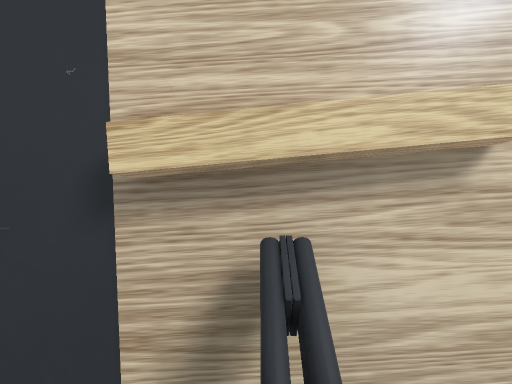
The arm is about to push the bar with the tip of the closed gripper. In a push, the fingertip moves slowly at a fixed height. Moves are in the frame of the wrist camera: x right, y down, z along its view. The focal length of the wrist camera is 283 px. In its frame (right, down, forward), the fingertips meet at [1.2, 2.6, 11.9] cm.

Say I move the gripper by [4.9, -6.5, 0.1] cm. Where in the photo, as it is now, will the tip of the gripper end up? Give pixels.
[398, 100]

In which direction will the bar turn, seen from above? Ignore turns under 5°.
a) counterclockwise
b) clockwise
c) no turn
a
